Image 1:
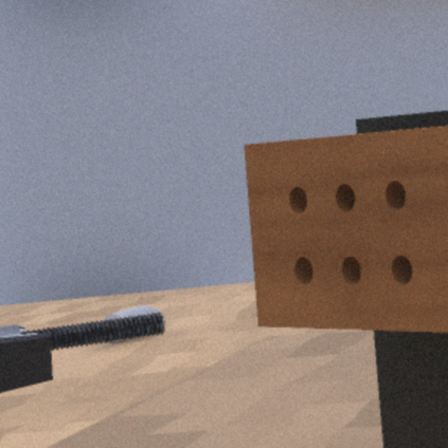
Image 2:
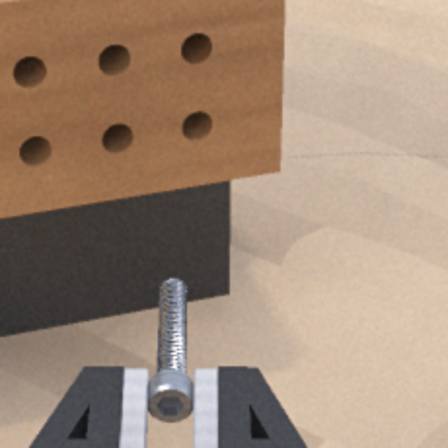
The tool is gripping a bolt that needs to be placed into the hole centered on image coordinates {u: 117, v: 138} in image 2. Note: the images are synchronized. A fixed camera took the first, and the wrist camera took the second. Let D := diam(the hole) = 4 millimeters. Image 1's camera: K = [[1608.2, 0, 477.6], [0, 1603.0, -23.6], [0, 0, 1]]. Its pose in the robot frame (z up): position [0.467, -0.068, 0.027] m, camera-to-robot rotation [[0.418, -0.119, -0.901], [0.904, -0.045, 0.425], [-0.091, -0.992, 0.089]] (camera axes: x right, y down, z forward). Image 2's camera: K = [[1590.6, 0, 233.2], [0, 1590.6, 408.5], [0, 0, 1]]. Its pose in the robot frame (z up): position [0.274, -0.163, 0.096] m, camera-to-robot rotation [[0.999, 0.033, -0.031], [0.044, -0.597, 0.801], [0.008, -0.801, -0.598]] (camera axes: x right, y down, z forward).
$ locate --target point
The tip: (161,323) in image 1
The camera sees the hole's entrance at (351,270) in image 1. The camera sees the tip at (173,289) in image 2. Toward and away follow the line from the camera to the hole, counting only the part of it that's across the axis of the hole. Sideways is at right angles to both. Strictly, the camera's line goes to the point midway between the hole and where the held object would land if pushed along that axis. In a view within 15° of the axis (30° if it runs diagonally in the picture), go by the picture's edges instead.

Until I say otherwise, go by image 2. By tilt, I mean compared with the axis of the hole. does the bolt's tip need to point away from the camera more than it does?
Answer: no

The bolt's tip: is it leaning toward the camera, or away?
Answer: away

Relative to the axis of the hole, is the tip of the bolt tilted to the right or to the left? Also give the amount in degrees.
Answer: 17° right

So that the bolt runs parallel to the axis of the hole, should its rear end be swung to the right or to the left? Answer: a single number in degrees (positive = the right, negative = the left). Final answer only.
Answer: 17

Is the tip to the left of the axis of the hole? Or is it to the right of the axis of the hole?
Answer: Left

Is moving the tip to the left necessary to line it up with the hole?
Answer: No

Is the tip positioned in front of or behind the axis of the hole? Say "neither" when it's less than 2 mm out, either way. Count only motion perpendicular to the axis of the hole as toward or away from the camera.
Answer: neither
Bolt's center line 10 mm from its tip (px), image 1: (83,334)
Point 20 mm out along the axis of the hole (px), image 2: (168,217)
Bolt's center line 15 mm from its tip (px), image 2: (171,370)
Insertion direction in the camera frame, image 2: [-0.34, -0.57, 0.75]
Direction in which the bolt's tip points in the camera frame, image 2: [-0.02, -0.60, 0.80]
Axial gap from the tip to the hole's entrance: 30.4 mm
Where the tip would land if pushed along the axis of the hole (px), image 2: (96,162)
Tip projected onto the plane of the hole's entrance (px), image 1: (339,289)
